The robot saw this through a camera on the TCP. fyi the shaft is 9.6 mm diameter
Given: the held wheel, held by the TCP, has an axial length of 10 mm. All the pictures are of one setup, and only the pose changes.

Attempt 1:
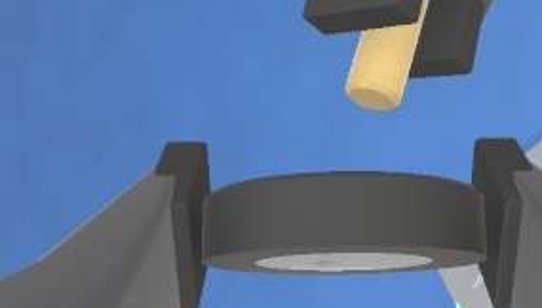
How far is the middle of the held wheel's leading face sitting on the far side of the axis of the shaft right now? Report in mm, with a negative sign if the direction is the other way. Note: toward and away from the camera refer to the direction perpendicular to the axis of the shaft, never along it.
4.1
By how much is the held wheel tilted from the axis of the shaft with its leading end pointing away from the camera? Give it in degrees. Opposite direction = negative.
-6
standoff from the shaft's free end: 16.9 mm

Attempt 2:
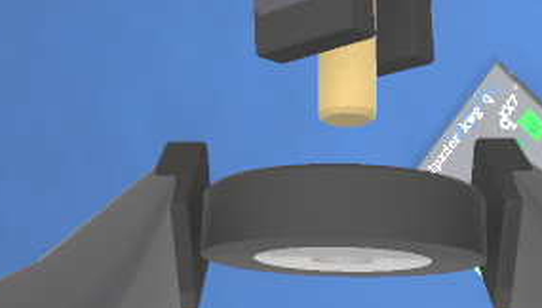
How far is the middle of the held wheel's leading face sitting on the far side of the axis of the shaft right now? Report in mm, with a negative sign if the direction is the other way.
3.4
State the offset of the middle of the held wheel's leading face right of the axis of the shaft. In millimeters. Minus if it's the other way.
-0.6
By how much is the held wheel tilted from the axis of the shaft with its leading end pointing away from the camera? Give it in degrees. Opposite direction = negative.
1
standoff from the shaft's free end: 12.3 mm

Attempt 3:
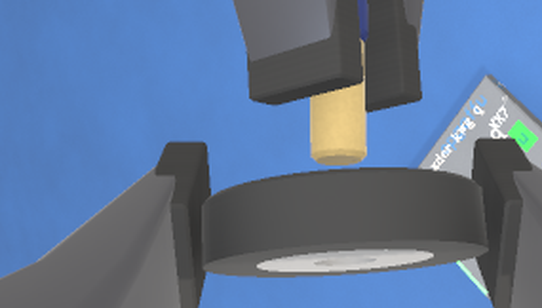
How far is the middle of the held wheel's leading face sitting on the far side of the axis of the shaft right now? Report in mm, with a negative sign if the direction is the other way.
-2.9
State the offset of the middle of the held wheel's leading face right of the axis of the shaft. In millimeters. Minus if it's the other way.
0.2
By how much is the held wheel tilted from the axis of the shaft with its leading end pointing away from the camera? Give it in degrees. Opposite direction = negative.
1
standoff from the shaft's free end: 7.2 mm

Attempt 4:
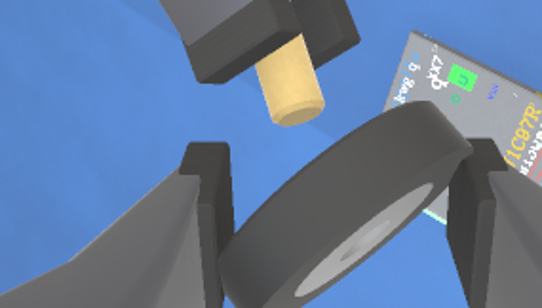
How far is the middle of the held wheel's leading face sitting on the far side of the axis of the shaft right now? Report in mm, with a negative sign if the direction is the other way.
-1.9
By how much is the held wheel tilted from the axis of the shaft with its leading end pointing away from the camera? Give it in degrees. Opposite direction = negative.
1
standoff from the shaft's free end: 14.4 mm

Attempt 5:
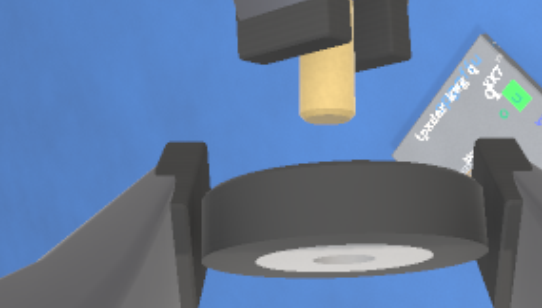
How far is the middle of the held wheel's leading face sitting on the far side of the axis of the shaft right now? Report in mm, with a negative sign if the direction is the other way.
-3.1
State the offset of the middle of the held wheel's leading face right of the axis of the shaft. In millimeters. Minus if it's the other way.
2.1
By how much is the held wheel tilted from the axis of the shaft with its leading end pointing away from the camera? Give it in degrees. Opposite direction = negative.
6
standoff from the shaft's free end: 13.8 mm

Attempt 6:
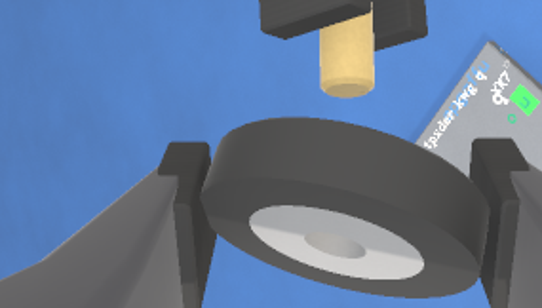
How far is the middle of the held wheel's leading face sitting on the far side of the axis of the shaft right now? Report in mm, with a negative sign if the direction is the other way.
-4.7
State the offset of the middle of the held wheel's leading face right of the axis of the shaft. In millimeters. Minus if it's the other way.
0.2
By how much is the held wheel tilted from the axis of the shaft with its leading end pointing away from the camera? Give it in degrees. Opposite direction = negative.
13
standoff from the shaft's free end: 18.3 mm

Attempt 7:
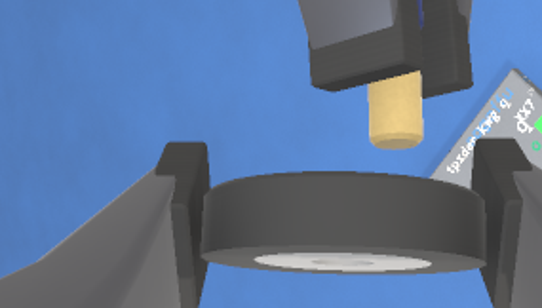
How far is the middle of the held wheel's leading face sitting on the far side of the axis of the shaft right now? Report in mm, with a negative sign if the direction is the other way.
-8.9
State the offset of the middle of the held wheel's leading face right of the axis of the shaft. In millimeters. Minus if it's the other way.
-9.3
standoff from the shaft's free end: 11.4 mm

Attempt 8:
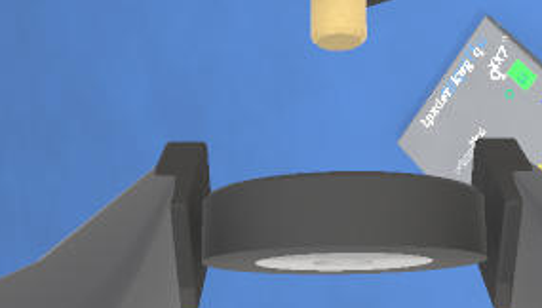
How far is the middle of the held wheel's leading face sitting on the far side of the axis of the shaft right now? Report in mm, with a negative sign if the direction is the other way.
0.0
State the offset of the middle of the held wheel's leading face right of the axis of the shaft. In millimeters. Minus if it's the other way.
0.0
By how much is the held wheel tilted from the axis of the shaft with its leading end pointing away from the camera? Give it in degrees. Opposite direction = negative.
0
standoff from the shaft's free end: 27.5 mm
